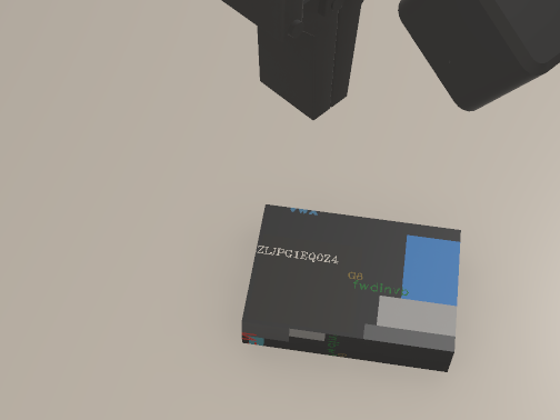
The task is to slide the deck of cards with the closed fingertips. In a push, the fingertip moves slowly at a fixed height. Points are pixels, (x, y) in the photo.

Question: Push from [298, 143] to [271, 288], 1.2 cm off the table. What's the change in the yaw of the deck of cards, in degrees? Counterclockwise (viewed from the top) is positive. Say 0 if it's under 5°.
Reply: 44
